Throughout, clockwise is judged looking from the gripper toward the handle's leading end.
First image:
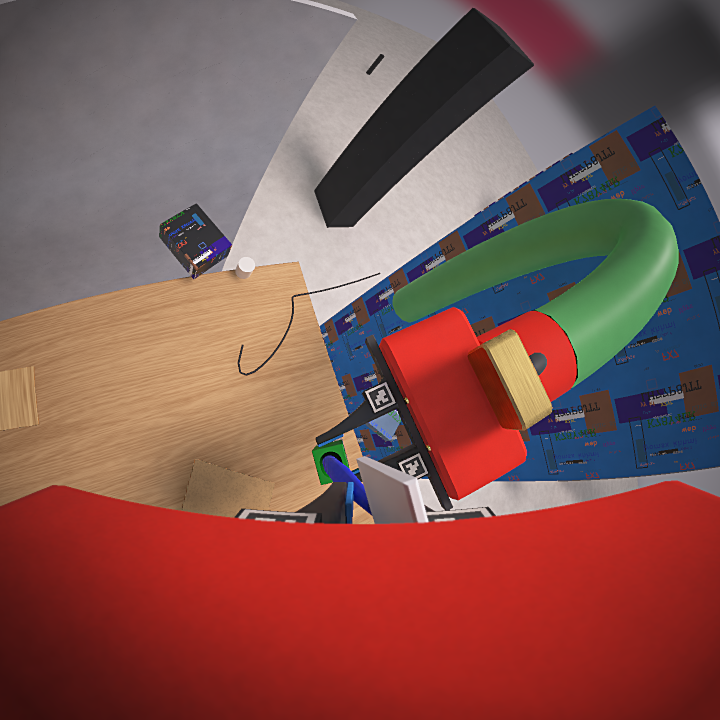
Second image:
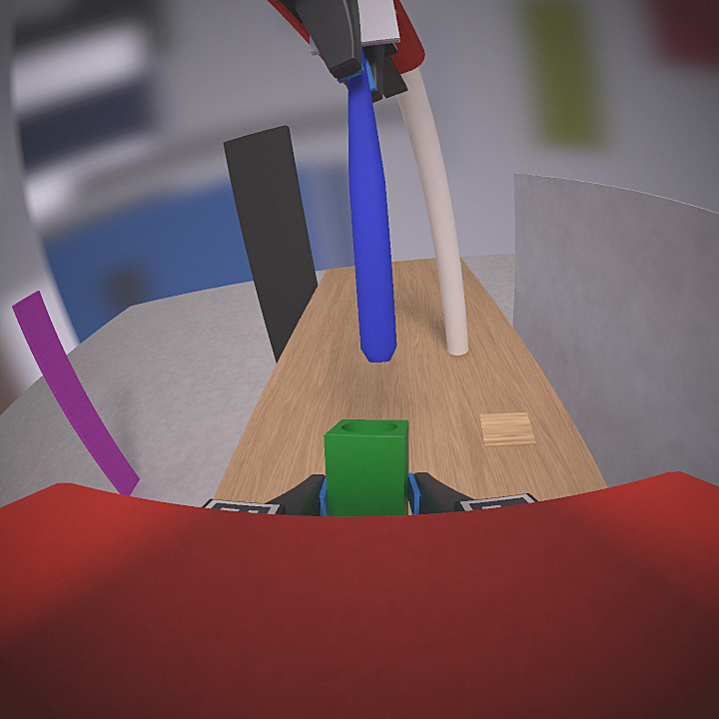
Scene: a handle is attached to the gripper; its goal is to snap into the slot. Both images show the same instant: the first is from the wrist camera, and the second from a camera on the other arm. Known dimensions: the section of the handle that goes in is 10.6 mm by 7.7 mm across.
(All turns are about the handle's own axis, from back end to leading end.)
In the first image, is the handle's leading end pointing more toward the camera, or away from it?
Away
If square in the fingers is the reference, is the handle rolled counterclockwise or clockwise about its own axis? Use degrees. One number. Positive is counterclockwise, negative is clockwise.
+15
